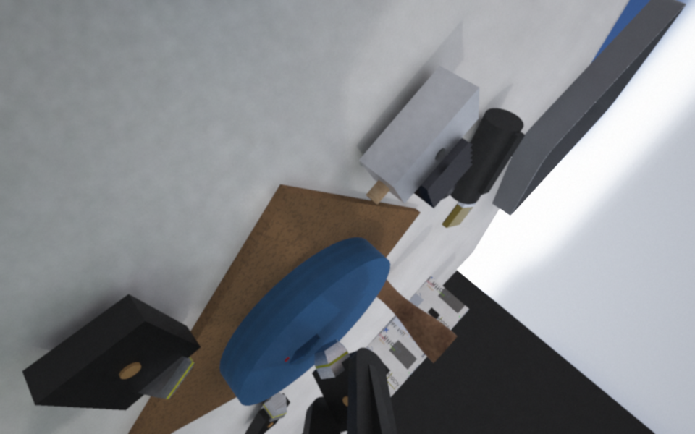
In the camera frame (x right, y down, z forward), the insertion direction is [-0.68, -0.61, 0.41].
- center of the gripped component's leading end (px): [327, 346]
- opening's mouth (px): [305, 349]
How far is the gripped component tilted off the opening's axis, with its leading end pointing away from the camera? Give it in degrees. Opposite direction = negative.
-24
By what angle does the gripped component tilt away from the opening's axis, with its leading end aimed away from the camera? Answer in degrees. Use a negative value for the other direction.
-24
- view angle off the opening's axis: 77 degrees
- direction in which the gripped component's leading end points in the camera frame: [-0.46, -0.88, 0.09]
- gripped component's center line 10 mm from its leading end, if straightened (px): [344, 366]
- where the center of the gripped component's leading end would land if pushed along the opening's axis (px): [319, 337]
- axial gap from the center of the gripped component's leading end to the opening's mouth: 4.6 mm
